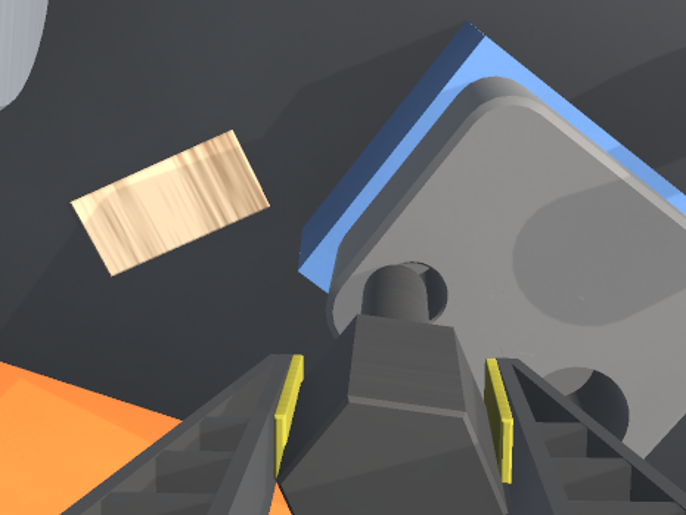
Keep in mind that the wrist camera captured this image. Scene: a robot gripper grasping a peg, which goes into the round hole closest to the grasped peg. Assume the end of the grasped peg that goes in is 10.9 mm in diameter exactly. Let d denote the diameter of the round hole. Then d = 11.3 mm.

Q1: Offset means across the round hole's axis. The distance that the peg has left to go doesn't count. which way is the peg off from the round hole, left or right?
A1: left
